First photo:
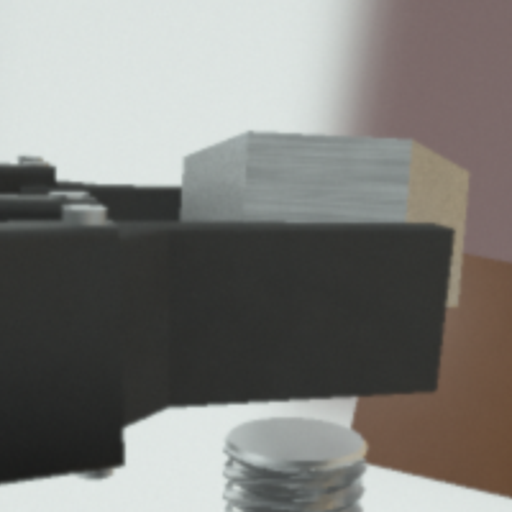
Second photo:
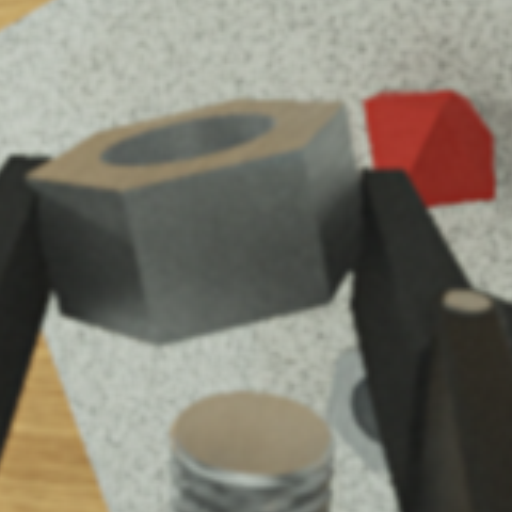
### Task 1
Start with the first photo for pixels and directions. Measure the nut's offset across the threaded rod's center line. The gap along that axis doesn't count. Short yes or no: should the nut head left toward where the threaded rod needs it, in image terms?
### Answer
Yes
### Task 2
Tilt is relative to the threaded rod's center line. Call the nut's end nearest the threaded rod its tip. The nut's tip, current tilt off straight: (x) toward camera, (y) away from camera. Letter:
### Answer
x
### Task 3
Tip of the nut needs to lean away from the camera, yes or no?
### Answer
Yes
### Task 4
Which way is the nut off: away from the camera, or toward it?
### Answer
away
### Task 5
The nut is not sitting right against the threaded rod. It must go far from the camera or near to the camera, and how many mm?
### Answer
Near to the camera, by 7 mm.
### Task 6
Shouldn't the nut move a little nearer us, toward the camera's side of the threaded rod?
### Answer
Yes
